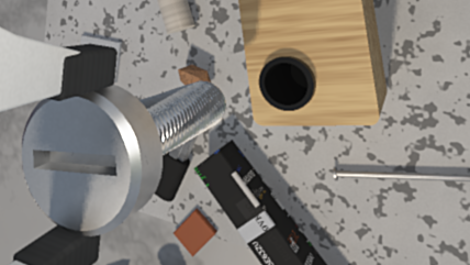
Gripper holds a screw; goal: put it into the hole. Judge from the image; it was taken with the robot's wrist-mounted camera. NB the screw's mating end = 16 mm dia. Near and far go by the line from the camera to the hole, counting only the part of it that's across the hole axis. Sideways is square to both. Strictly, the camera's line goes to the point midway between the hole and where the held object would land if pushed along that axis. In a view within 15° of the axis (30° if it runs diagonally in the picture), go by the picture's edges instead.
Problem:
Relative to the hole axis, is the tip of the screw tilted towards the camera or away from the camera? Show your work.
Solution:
If it were straight, the screw would be seen about 23° from end-on
It's seen about 22° from end-on
Its tail end leans 23 - 22 = 1° towards the camera, so its tip points away from the camera
Answer: Away
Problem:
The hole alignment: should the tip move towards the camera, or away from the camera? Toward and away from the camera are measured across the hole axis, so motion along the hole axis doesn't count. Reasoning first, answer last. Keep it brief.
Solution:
Tip at [205, 103], hole at [285, 83]
Gap along the axis ≈ 30.4 mm
Pushed straight in, it lands at [232, 90]
Its miss has a component of 49.9 px away from the camera
Scale that way ≈ 2.46 px/mm
Offset = 49.9 / 2.46 = 20.3 mm
Answer: Towards
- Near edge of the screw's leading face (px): [222, 94]
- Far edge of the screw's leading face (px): [188, 111]
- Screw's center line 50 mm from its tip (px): [140, 131]
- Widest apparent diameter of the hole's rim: 45 px
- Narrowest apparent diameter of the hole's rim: 41 px
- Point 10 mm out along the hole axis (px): [279, 87]
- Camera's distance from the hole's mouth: 20.4 cm
